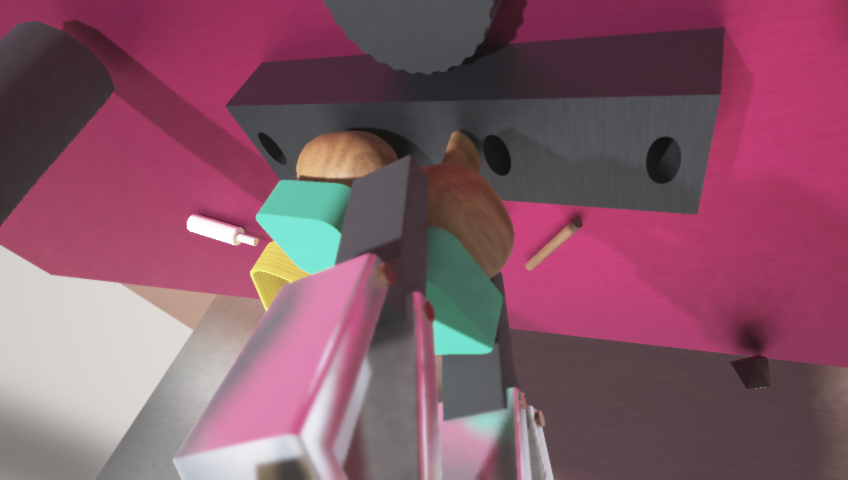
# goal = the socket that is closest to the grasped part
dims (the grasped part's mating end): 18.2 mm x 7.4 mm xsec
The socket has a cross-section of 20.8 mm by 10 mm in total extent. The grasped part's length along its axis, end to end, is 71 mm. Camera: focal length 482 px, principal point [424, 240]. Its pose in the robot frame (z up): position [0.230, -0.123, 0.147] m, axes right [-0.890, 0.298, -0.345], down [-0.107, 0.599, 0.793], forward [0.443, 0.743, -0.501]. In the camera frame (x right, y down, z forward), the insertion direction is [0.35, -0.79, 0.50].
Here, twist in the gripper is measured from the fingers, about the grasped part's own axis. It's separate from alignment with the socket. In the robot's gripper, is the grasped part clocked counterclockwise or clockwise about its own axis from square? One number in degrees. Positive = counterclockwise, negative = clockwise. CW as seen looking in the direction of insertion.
+2.7

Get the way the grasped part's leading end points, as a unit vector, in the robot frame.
[0.10, 0.03, -0.99]

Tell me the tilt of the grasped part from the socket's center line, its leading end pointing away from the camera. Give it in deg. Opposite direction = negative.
+4.4

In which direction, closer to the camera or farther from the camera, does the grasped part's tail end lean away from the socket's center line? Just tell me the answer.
Closer

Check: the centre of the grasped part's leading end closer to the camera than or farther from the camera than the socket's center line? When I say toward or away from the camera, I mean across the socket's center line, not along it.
Closer

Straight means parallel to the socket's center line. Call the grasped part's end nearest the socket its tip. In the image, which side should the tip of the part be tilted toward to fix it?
Right

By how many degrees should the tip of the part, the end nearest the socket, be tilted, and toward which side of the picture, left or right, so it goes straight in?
4.2° to the right

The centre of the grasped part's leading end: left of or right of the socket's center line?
Left

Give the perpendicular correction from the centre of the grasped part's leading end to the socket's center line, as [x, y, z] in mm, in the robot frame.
[-9.4, 6.2, 0.0]

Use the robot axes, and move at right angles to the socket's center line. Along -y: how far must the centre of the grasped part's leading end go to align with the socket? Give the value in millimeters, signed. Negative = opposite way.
-6.2

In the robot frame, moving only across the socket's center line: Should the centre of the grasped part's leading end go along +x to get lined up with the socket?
No

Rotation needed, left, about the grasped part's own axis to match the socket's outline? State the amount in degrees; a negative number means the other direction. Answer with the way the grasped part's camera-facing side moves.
-15.8

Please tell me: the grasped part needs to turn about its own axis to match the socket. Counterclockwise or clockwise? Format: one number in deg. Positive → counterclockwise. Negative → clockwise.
-15.8

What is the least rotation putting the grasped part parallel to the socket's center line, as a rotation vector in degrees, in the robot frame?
[-2, 6, 0]
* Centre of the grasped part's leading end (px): [466, 149]
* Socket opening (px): [497, 156]
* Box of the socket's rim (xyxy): [483, 135, 511, 175]
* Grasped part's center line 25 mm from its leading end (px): [450, 199]
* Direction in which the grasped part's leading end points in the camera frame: [0.26, -0.78, 0.57]
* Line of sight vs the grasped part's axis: 43.7°
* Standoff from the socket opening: 3.2 mm
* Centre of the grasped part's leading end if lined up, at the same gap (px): [494, 162]
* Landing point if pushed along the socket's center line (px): [469, 143]
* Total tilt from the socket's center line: 6.1°
